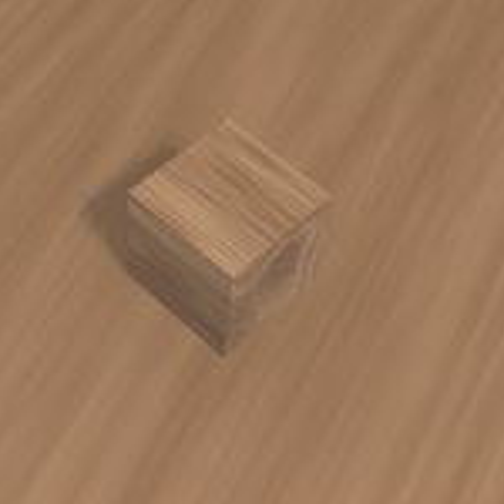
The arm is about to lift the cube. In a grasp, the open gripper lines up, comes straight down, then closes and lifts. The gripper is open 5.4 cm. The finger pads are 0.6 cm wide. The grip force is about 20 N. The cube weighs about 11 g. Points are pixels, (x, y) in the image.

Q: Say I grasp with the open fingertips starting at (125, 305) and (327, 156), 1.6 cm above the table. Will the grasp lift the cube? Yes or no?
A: Yes
